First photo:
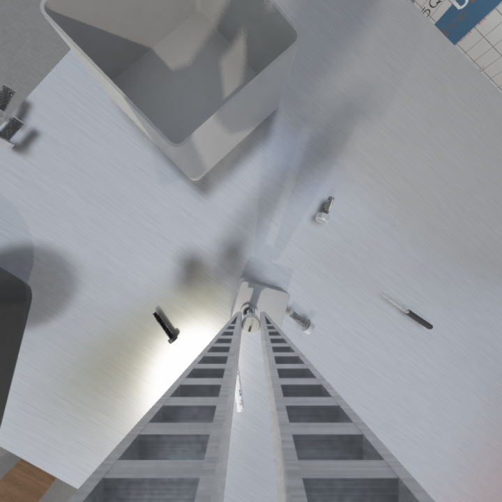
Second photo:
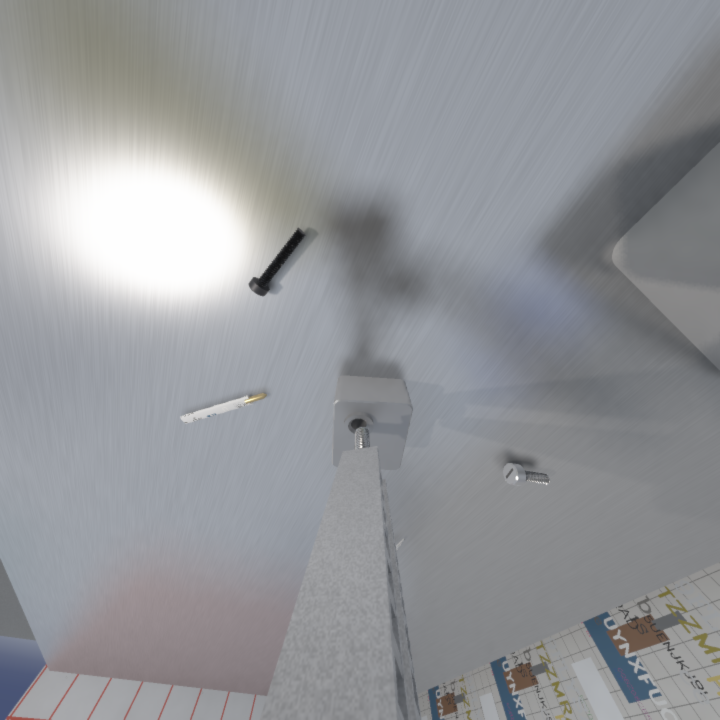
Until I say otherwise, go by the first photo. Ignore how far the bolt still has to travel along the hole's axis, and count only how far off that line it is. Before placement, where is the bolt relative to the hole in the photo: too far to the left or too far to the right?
It's too far to the right.

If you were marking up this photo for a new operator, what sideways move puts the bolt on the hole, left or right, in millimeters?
Left, 2.4 mm

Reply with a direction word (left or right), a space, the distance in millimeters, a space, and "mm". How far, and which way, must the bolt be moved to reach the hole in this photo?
left 2.4 mm

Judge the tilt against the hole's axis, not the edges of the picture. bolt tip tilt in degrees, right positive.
5.7

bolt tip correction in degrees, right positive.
-5.7

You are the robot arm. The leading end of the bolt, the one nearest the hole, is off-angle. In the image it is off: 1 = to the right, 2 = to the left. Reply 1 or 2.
1

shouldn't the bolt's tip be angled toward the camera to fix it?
yes

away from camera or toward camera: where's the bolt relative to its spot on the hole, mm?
toward camera, 1.0 mm

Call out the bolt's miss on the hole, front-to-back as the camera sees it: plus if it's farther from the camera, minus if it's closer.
-1.0 mm

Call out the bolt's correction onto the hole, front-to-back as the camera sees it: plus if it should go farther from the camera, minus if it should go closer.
+1.0 mm
